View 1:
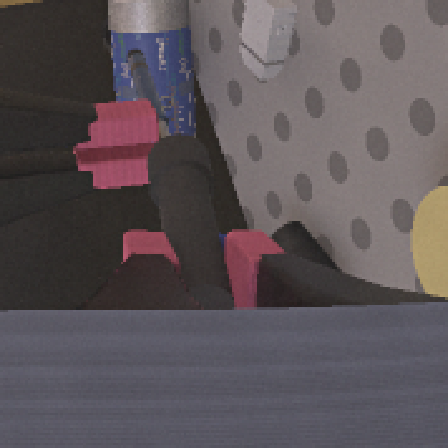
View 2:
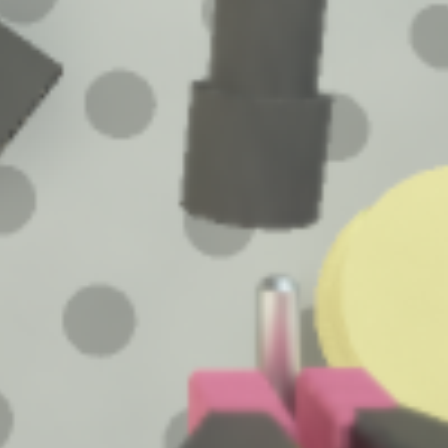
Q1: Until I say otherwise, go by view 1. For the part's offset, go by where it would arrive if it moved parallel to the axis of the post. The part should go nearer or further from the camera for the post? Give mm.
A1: Further, 2.8 mm.

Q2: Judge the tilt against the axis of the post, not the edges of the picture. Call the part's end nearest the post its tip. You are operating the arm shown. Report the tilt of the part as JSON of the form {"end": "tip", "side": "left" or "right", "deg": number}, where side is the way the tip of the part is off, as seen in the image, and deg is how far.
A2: {"end": "tip", "side": "right", "deg": 4}

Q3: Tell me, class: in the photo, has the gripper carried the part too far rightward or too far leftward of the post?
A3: It has carried it too far rightward.

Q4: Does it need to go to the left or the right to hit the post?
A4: left

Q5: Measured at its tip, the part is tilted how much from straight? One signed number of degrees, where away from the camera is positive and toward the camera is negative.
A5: -5°

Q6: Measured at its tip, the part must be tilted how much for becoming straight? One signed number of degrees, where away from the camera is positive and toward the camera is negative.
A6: +5°
